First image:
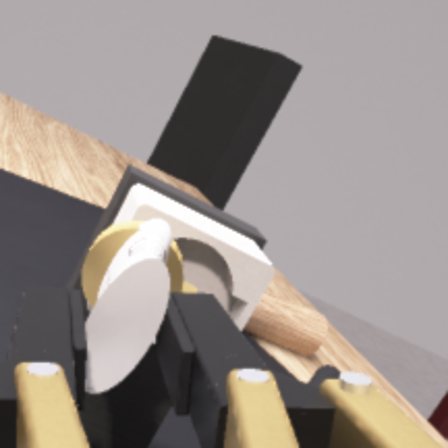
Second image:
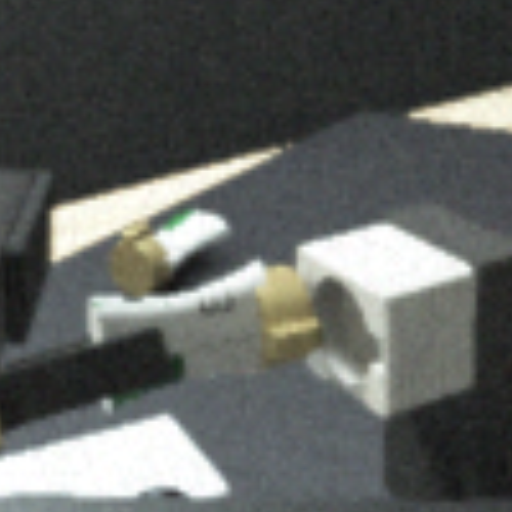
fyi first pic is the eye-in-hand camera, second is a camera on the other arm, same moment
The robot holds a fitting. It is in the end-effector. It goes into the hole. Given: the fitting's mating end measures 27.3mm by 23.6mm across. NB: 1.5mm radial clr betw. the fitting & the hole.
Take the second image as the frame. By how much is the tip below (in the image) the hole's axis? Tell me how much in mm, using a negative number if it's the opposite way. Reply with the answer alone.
-7.2
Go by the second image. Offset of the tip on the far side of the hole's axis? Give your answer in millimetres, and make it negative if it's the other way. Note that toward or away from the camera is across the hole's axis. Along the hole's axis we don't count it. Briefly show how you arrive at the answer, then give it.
The second image: tip at (297, 312), hole at (341, 330)
The first image: tip at (134, 267), hole at (180, 289)
Let g be the gap along the axis, d the offset away from the second image's camera, and s the offset downward in the second image
s ≈ -7.2 mm
In the second image it looks 9.0 mm out along the axis: 0.89 g + 0.47 d + 0.01 s = 9.0
In the first image it looks -8.5 mm across the axis (right is positive): -0.94 d - 0.34 s = -8.5
Solving: g = 4.0 mm, d = 11.6 mm
Answer: 11.6
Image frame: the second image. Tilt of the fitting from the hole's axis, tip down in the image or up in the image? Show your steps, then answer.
Tip at (297, 312)
30 mm back along its center line: (180, 338)
If it were straight, that would be at (186, 343)
The difference has a component of 6.7 px up in the image
At about 4.23 px/mm, that's 6.7 / 4.23 = 1.6 mm
Its tail end leans asin(1.6 / 30) = 3° that way, so its tip points down in the image
Answer: Down
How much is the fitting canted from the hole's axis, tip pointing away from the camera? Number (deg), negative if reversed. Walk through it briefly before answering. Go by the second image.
If it were straight, the fitting would be seen about 64° from end-on
It's seen about 70° from end-on
Its tail end leans 70 - 64 = 6° away from the camera, so its tip points toward the camera
Answer: -6
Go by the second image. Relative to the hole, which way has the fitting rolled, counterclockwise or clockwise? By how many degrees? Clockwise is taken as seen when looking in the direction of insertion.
1° clockwise
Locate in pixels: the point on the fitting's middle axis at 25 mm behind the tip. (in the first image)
(128, 293)
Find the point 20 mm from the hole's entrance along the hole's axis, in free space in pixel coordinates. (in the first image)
(190, 315)
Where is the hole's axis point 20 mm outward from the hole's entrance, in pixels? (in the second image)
(267, 352)
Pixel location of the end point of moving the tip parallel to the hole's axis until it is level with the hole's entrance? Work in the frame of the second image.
(311, 308)
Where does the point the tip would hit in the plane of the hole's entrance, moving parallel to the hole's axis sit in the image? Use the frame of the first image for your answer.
(133, 263)
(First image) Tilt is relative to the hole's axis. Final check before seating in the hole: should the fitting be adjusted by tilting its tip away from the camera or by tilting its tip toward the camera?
It should be adjusted by tilting its tip 5° toward the camera.
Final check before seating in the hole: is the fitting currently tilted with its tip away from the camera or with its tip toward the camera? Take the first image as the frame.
It is tilted with its tip 5° away from the camera.
